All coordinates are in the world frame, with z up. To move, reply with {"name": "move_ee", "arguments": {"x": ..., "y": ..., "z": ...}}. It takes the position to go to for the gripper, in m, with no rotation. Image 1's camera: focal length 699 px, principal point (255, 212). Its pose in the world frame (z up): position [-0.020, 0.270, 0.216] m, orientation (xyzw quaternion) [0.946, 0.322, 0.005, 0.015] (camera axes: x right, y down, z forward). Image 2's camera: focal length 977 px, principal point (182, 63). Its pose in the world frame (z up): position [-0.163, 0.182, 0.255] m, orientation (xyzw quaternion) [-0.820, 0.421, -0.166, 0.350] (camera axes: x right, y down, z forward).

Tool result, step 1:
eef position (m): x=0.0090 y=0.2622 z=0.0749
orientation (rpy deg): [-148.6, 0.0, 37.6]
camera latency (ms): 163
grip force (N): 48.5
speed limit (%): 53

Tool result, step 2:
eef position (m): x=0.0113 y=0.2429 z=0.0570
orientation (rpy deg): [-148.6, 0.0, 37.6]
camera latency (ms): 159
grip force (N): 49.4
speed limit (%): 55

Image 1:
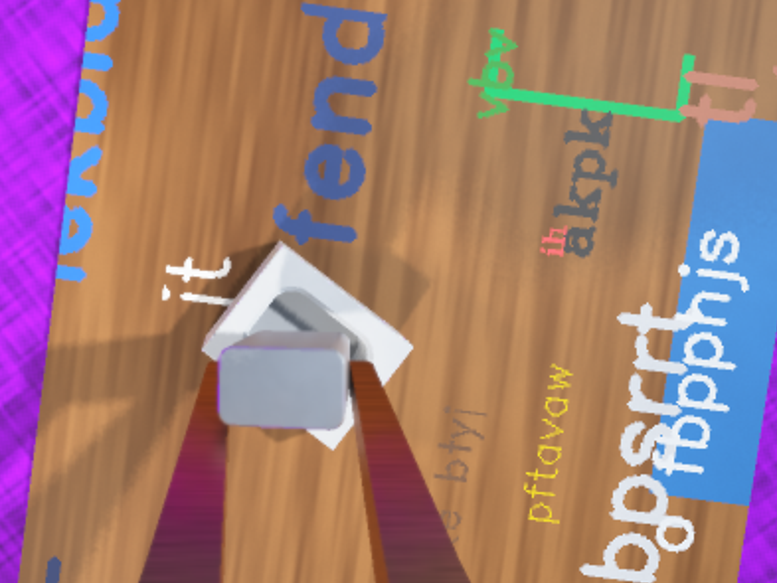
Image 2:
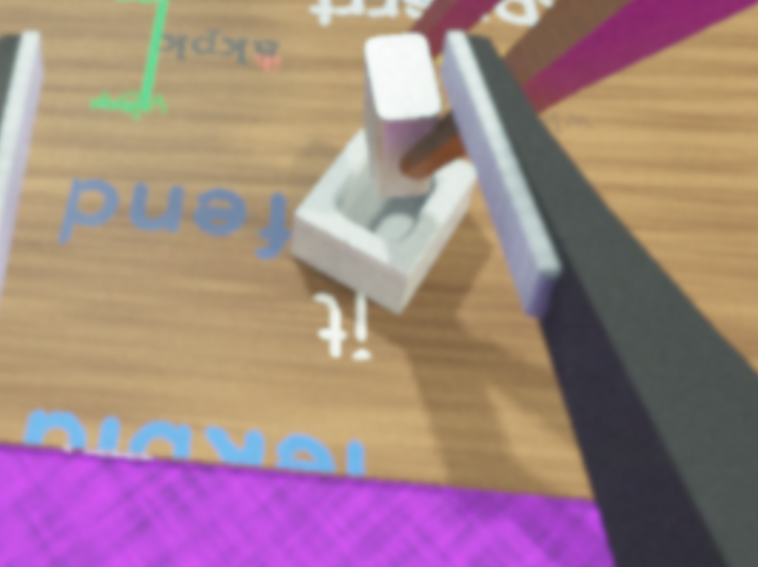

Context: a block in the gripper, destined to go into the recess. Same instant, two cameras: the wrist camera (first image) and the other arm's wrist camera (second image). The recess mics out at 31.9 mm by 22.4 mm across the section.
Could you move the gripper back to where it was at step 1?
{"name": "move_ee", "arguments": {"x": 0.0090, "y": 0.2622, "z": 0.0749}}
